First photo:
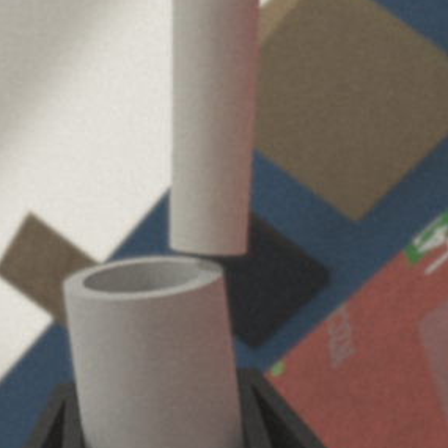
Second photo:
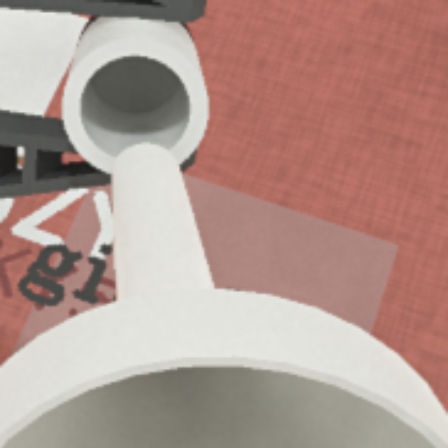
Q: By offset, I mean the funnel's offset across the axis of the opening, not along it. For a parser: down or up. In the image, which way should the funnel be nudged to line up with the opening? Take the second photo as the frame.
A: up
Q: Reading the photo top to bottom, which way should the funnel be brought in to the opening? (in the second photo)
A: Toward the top
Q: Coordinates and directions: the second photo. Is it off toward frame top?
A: No
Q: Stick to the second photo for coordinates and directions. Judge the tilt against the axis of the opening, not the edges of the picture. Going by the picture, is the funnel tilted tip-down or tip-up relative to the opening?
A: tip-up
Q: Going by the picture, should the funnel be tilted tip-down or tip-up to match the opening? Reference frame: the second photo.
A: tip-down
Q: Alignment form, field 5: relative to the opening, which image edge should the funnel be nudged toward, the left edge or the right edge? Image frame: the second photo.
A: Left edge
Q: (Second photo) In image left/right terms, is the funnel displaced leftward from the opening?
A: No
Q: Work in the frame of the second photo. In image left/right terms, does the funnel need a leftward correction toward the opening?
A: Yes
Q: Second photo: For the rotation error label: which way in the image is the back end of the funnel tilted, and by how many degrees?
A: Right, 4°
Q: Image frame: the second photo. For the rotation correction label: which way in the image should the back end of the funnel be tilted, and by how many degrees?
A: Left, 4°
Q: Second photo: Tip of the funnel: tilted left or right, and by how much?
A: Left by 4°
